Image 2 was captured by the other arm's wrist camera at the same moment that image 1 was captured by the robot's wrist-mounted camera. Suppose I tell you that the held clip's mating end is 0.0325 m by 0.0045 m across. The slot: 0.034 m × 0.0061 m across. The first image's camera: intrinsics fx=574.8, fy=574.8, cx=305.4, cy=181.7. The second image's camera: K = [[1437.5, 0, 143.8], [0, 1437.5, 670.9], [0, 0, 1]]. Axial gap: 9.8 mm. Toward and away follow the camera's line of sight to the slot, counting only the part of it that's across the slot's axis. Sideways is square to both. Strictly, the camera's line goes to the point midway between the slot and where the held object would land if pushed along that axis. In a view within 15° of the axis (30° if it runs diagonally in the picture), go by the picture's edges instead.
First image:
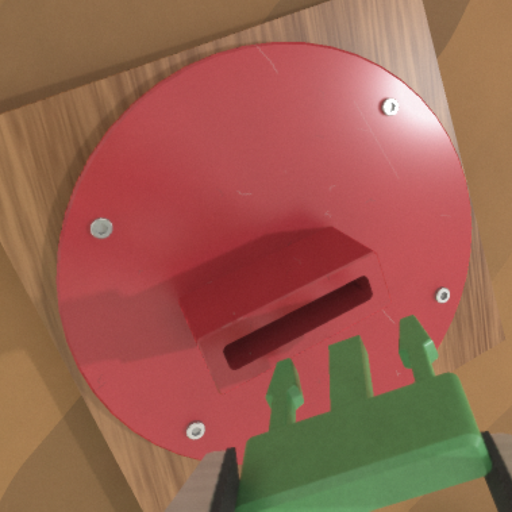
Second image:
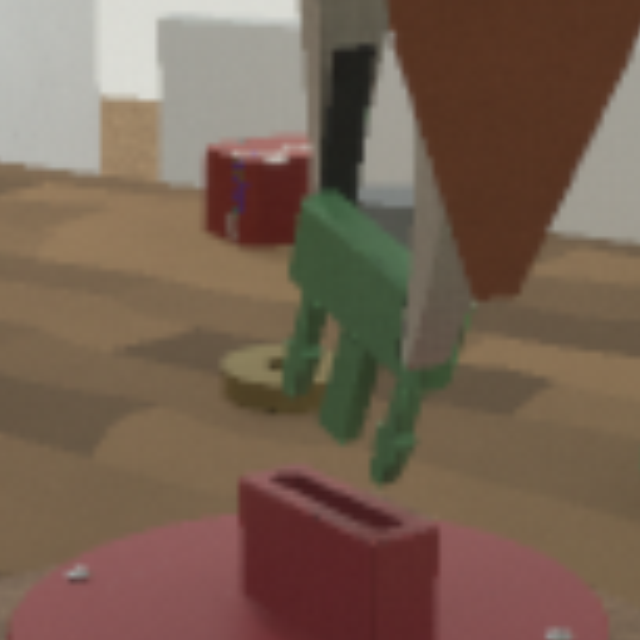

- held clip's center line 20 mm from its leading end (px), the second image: (363, 336)
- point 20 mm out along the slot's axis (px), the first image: (342, 366)
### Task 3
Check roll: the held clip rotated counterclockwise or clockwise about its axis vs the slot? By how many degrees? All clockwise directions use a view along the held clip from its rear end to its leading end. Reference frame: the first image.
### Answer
4 degrees counterclockwise
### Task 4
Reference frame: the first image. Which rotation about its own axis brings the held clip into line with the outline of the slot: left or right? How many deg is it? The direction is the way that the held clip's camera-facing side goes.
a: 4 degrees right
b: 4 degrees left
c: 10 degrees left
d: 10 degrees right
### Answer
a
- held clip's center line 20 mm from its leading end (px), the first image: (353, 416)
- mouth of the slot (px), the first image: (301, 321)
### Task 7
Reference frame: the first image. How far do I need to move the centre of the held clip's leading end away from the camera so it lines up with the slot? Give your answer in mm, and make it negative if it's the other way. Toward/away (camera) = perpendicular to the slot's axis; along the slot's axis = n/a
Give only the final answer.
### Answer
-5.8
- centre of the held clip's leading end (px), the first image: (348, 348)
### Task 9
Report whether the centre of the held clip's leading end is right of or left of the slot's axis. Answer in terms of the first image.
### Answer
right
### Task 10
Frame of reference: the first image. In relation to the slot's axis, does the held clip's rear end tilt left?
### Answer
yes
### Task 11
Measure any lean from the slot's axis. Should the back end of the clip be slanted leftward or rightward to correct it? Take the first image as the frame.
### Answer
It should be slanted rightward.
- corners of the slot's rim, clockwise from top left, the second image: (265, 477), (294, 471), (408, 523), (377, 531)
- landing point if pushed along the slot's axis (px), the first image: (327, 327)
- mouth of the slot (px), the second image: (333, 499)
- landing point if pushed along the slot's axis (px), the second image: (337, 487)
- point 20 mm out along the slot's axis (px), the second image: (333, 385)
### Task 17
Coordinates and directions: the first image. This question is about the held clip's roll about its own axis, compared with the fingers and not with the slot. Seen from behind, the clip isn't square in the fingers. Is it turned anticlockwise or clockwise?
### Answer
anticlockwise
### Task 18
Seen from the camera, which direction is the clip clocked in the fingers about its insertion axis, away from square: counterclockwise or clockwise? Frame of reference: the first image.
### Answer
counterclockwise
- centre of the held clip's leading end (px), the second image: (338, 433)
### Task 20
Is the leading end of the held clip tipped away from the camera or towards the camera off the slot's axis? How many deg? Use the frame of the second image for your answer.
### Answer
21 degrees away
